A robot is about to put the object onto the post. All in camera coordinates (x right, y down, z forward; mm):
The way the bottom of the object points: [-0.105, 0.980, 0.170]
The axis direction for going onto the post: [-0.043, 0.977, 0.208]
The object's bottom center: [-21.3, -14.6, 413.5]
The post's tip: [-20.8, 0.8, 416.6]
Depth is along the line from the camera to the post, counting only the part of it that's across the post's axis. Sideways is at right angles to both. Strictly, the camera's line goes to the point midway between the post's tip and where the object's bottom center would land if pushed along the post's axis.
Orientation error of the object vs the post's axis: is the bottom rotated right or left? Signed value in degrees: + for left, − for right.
+4

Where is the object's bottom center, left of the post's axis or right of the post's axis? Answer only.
Left

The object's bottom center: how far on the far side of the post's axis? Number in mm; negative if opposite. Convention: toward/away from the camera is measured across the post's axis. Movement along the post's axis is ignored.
+0.3

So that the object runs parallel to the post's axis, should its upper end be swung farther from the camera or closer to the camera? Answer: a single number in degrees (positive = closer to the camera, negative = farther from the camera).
+2
